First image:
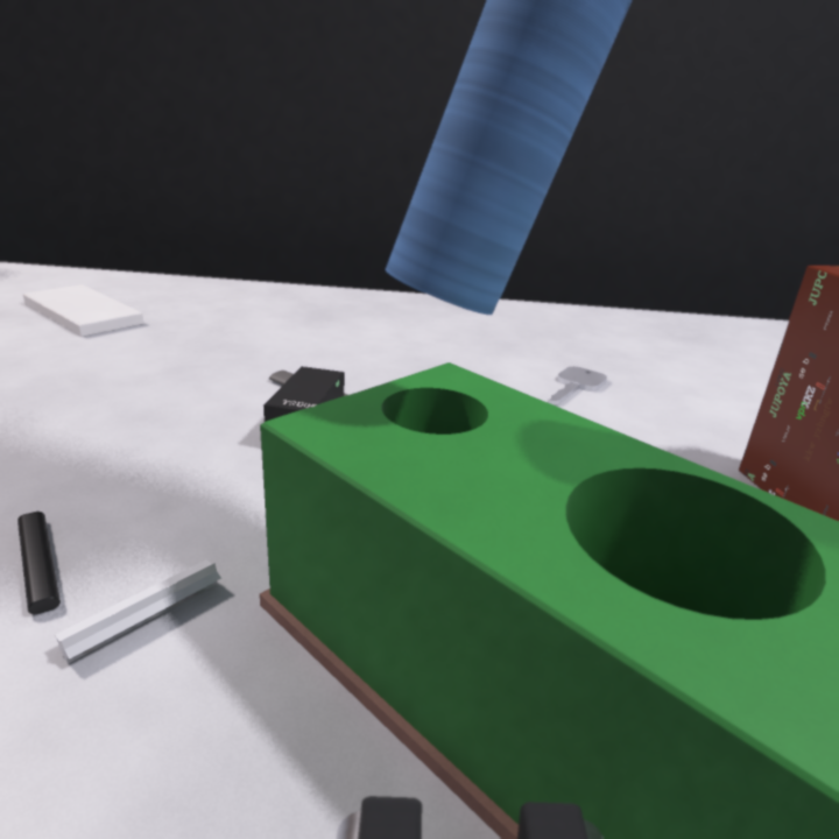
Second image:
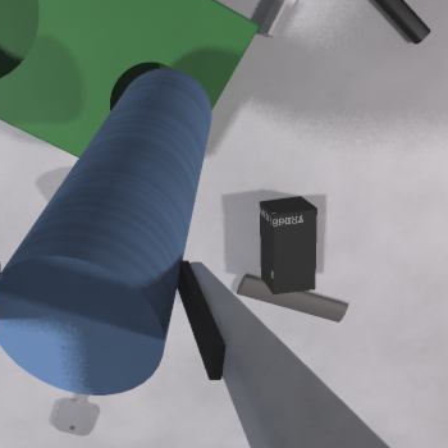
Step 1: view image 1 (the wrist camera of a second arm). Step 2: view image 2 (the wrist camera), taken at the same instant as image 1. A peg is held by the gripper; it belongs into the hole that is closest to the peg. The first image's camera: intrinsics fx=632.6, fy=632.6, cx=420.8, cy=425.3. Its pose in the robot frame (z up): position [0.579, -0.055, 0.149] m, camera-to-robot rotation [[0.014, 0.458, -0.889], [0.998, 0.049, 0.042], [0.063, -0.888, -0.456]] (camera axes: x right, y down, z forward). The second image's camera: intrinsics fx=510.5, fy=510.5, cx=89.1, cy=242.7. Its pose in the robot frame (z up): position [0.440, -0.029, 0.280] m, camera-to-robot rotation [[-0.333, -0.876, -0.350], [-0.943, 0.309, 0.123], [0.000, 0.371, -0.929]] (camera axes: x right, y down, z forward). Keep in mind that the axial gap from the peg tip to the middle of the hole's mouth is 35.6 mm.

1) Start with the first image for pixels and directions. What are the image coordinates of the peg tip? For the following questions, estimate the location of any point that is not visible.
[439, 291]

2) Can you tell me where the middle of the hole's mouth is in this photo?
[435, 409]

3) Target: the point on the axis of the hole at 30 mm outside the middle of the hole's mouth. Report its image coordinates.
[442, 311]

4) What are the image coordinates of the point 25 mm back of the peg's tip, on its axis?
[476, 201]

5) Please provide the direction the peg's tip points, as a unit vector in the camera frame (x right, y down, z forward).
[-0.37, 0.87, 0.32]

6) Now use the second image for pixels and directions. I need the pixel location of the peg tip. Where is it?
[164, 115]

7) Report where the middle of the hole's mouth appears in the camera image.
[149, 103]

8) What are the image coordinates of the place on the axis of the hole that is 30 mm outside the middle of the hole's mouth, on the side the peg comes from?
[158, 113]

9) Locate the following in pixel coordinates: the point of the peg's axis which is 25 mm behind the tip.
[152, 144]

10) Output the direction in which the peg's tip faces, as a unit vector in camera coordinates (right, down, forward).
[0.26, -0.54, 0.80]

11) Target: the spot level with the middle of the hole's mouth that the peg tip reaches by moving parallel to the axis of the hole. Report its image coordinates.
[152, 103]

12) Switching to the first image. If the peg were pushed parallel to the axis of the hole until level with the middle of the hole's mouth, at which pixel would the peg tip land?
[430, 408]

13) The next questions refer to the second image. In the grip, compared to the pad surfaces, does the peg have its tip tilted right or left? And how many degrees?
15 degrees right

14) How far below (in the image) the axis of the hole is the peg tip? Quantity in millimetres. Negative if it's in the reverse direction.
0

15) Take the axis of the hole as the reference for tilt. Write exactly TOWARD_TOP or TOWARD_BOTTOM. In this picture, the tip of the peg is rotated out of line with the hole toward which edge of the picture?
TOWARD_TOP

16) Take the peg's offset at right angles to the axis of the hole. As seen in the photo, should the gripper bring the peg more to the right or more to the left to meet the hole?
It should bring it more to the left.

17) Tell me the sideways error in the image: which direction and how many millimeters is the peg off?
Right, 1 mm

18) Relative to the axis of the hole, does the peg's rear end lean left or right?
Left

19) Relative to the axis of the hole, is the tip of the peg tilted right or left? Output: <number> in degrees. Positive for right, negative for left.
15

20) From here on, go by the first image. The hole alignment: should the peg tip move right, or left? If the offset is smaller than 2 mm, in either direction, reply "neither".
neither
